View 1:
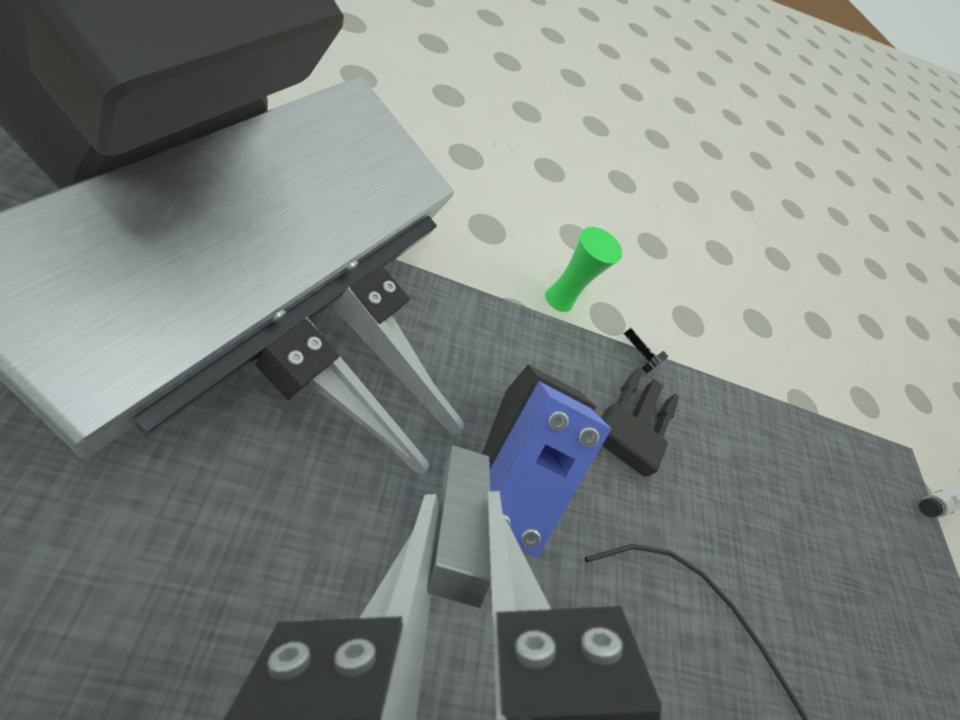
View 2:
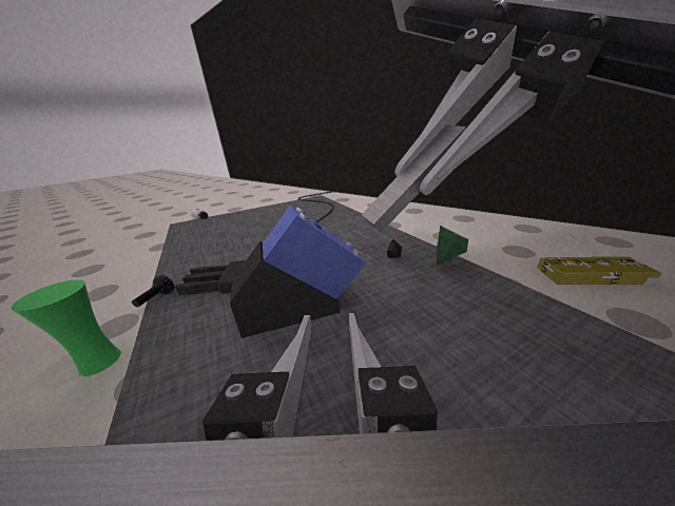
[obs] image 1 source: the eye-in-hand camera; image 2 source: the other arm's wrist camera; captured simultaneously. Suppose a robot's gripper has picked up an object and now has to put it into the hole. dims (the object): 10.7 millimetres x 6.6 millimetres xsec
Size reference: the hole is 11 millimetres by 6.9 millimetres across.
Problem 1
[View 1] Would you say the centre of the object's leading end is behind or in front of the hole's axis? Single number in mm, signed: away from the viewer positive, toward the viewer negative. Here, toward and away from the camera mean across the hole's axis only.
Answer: -14
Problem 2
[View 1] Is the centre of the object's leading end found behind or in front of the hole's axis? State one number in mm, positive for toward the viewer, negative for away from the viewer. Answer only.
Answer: 14
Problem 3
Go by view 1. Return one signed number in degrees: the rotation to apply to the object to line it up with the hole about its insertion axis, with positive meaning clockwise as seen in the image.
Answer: 10
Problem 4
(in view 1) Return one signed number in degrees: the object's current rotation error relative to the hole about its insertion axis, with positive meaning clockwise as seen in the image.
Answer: -10
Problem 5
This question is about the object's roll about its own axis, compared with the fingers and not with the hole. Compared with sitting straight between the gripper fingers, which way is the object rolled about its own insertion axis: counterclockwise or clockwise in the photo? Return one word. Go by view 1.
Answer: clockwise
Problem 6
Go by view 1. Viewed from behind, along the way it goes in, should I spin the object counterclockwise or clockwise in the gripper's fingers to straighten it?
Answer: counterclockwise
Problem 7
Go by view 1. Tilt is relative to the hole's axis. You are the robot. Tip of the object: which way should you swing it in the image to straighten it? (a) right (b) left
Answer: b
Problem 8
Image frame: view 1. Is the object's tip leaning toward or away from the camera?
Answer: It's leaning toward the camera.
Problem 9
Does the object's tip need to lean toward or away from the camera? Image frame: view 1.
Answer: It needs to lean away from the camera.
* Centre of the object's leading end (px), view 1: [467, 460]
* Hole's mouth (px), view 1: [555, 461]
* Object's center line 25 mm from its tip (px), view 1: [464, 506]
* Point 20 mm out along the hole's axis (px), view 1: [567, 484]
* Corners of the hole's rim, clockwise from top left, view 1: [545, 443], [575, 459], [565, 478], [534, 462]
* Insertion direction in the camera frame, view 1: [-0.03, -0.14, 0.99]
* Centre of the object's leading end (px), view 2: [370, 223]
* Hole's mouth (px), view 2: [319, 227]
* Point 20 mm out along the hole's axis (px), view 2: [342, 198]
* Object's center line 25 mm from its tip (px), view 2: [410, 182]
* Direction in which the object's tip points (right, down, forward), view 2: [-0.68, 0.72, 0.10]
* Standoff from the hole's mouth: 19 mm
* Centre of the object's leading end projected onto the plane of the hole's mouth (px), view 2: [345, 255]
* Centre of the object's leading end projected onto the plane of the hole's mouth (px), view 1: [467, 441]
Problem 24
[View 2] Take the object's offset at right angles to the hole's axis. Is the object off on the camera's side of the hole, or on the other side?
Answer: the camera's side
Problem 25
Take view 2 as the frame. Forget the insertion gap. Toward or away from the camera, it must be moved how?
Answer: Away from the camera
